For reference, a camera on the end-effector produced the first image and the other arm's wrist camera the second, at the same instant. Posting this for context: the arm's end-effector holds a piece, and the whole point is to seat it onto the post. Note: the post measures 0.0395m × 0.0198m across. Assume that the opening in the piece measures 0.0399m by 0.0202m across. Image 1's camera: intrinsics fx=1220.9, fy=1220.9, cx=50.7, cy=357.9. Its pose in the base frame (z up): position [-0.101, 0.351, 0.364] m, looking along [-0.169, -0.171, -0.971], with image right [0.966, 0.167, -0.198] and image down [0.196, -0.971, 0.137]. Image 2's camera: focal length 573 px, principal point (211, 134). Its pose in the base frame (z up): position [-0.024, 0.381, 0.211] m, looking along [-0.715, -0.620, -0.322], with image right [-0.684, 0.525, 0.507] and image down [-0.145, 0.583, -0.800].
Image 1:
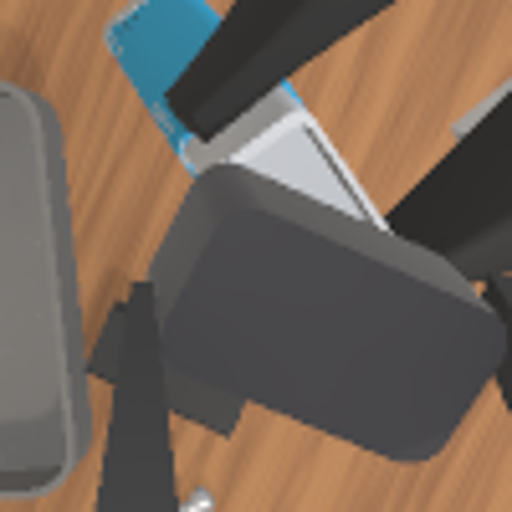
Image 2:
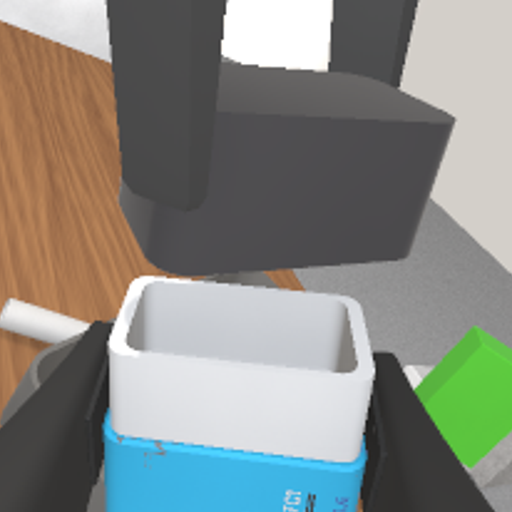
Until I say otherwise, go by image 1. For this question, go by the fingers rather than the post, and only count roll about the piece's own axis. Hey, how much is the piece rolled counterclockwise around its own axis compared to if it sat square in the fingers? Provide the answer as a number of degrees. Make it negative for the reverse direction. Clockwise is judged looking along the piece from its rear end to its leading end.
-26
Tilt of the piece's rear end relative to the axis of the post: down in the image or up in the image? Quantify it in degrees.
Up, 5°
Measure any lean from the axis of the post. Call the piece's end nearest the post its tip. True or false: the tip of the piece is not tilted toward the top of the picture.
True
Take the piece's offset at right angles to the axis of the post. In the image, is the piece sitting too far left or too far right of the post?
Left
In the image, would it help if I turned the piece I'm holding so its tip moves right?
No
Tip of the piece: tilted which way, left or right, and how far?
6° to the right
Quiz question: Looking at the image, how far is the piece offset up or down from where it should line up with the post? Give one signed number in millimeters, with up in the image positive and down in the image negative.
-2 mm
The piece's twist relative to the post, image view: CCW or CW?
CCW
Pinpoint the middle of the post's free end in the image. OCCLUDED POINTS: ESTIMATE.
(314, 231)
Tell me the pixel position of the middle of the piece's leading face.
(300, 282)
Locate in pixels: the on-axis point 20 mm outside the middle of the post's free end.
(356, 284)
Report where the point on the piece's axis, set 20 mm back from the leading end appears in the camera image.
(329, 334)
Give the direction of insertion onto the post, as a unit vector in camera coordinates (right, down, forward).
[-0.12, -0.48, 0.87]
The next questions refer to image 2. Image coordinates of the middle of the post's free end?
(242, 322)
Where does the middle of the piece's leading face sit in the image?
(265, 224)
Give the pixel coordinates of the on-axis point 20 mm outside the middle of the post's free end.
(250, 211)
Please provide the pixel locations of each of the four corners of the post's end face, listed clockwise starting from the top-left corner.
(134, 274), (358, 297), (378, 383), (103, 352)
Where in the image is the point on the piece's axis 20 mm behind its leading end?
(293, 107)
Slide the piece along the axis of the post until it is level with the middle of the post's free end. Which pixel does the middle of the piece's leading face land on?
(258, 299)
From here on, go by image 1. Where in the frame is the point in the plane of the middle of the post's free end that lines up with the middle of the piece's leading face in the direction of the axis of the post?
(274, 244)
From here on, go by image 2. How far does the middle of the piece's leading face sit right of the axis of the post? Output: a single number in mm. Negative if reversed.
+2
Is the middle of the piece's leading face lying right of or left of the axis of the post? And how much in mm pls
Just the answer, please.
Right, 2 mm
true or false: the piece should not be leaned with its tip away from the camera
false
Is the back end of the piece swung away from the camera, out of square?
Yes
